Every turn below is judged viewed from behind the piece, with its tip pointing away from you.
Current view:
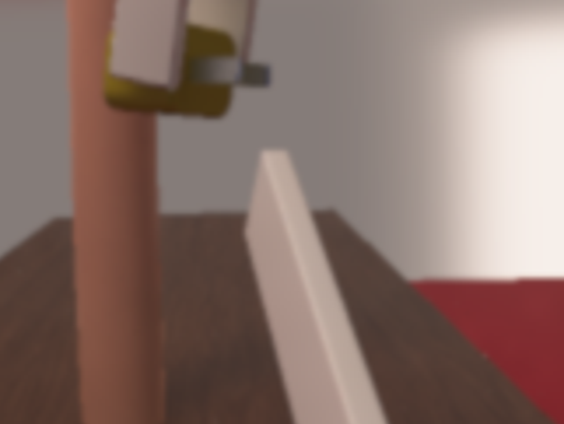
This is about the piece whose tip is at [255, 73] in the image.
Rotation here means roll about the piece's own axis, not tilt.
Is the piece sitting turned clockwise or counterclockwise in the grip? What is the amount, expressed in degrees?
7° counterclockwise
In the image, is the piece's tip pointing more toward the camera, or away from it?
Toward
